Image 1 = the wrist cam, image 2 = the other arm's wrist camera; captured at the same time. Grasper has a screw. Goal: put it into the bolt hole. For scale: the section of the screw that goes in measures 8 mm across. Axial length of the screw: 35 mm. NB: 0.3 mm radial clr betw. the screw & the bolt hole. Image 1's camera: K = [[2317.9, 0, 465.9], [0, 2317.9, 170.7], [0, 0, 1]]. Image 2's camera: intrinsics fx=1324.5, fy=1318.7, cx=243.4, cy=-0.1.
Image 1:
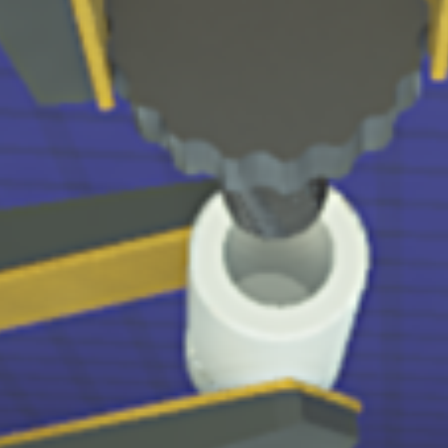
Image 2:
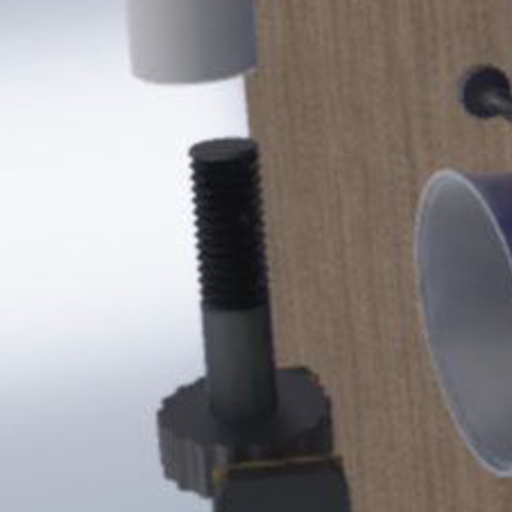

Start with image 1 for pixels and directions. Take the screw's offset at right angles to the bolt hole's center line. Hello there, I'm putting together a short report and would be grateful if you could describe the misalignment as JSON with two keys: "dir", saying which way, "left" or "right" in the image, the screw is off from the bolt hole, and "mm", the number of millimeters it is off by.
{"dir": "left", "mm": 1}
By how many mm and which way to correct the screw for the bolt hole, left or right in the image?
1 mm right
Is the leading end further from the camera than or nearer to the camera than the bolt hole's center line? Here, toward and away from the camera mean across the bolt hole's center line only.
Further
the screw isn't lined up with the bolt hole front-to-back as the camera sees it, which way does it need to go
forward, toward the camera
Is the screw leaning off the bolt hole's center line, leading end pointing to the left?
No
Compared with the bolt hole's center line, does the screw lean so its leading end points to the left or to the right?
Right
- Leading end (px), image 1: [275, 190]
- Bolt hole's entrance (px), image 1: [278, 253]
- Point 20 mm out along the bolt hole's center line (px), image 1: [292, 169]
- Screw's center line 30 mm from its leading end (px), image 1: [268, 39]
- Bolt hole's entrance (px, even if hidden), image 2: [194, 70]
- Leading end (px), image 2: [222, 145]
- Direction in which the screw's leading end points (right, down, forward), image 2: [-0.07, -0.99, -0.14]
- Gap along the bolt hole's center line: 8 mm
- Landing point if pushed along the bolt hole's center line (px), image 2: [216, 69]
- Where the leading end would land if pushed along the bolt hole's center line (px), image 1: [270, 224]
